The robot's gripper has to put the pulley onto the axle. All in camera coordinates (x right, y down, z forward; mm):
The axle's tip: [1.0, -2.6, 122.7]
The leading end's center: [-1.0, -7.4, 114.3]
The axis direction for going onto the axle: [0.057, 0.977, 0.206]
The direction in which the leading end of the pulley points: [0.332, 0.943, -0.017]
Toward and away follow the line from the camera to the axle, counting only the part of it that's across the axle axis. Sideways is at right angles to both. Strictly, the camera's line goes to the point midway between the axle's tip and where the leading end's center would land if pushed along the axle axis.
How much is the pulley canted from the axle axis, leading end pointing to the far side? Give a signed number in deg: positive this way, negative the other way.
-13
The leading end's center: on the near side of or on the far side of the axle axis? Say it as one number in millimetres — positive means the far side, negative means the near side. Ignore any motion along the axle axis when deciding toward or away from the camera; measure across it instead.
-7.3
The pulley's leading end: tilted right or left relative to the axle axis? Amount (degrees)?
16° right
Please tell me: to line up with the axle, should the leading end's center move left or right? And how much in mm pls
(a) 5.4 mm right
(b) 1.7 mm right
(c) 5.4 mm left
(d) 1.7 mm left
b
